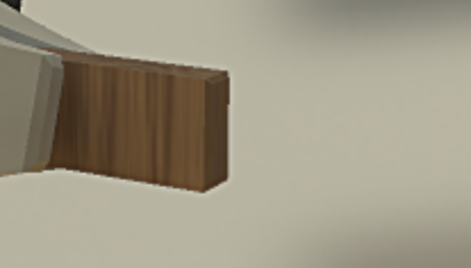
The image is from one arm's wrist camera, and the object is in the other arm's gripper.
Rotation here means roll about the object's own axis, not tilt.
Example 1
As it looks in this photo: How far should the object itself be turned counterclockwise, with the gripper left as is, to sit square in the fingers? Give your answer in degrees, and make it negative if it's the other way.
-15
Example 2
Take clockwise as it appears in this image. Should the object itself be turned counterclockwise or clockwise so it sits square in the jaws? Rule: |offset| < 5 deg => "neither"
Clockwise
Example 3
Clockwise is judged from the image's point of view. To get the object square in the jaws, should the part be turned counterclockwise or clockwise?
Clockwise
